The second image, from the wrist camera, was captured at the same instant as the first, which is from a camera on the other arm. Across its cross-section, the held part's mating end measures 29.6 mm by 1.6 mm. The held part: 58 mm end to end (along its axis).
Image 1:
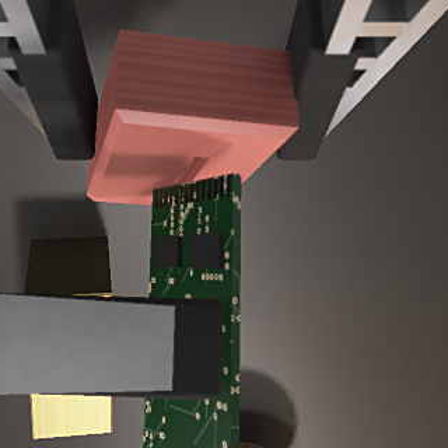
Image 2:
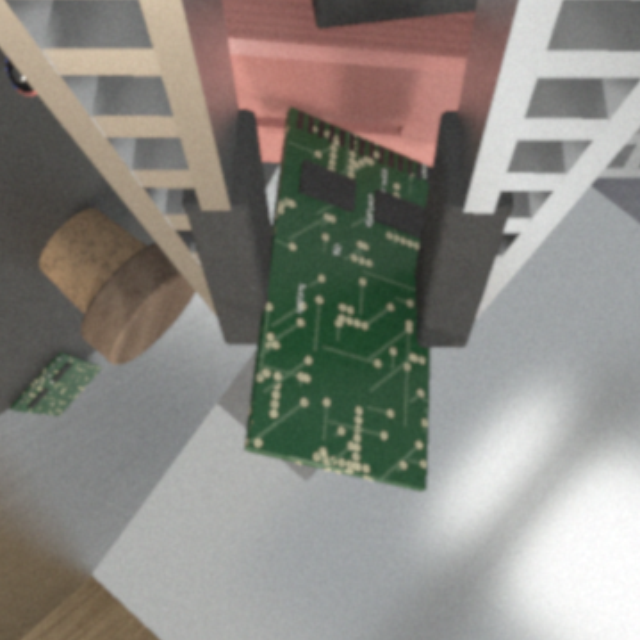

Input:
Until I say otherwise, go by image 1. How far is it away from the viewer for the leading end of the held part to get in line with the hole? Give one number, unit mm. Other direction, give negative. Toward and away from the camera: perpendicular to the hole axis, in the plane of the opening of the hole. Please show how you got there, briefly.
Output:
Image 1: tip at [192, 182], hole at [184, 182]
Image 2: tip at [364, 139], hole at [316, 126]
Let g be the gap along the axis, d the offset away from image 1's camera, and s the offset to the right in image 1
s ≈ 1.7 mm
In image 1 it looks -0.2 mm out along the axis: 0.95 g + 0.3 d = -0.2
In image 2 it looks 7.9 mm across the axis (right is positive): -1.0 d - 0.05 s = 7.9
Solving: g = 2.3 mm, d = -8.0 mm
Answer: 8.0
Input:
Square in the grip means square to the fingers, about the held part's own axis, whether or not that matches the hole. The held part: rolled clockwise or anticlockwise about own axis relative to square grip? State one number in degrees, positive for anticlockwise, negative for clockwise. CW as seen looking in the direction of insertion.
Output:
-31
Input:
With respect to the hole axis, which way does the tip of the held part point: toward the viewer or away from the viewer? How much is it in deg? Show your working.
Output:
If it were straight, the held part would be seen about 72° from end-on
It's seen about 82° from end-on
Its tail end leans 82 - 72 = 10° away from the viewer, so its tip points toward the viewer
Answer: 10 deg toward
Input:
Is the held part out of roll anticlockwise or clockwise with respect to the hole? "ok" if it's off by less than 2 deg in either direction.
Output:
clockwise
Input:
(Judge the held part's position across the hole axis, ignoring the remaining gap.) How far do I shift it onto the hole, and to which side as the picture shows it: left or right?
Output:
1.7 mm to the left
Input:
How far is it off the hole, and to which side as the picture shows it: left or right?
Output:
1.7 mm to the right
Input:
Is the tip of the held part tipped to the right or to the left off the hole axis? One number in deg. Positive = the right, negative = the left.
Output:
1
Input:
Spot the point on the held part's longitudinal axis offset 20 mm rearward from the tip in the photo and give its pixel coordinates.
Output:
[190, 291]
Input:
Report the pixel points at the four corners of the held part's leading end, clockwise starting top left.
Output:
[152, 189], [233, 172], [241, 173], [159, 190]
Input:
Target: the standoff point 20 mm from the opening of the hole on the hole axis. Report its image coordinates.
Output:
[182, 283]
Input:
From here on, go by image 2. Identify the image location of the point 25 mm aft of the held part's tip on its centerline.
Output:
[354, 267]
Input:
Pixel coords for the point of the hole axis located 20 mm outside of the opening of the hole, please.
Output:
[327, 227]
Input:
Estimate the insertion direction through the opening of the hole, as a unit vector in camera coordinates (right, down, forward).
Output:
[-0.09, -0.90, 0.44]
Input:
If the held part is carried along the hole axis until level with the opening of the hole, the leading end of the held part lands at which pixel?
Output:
[362, 128]
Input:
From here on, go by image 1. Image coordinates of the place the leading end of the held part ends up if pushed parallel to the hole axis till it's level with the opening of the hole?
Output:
[192, 170]
